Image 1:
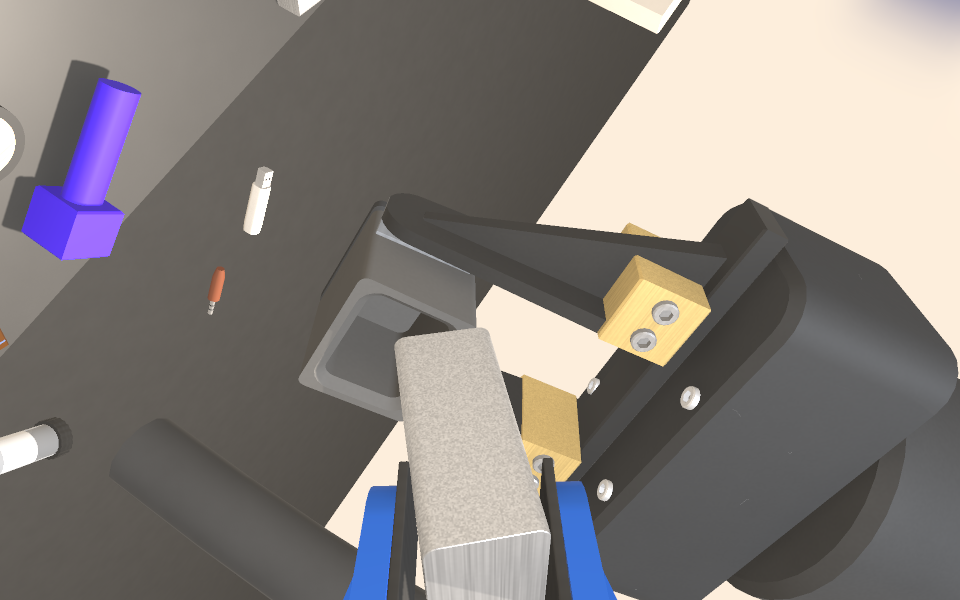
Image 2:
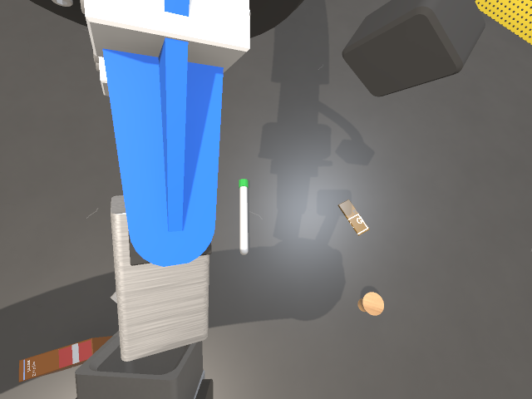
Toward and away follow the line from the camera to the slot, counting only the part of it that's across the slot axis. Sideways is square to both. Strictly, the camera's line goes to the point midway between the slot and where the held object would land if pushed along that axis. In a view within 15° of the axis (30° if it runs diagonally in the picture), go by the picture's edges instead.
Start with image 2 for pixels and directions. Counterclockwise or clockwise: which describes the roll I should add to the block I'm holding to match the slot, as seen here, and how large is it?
Clockwise, 32°.
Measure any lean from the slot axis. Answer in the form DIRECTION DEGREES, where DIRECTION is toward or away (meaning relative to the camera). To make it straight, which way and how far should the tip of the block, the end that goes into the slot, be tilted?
toward 9
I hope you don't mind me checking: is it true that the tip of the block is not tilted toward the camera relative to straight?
Yes
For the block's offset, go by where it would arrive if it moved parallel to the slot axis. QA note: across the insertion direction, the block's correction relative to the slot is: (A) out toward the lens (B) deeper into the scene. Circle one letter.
B
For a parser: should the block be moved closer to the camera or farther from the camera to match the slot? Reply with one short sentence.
It should be moved farther from the camera.
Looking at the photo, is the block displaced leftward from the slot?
No
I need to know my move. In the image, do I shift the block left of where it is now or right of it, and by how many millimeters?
Left of it, 6 mm
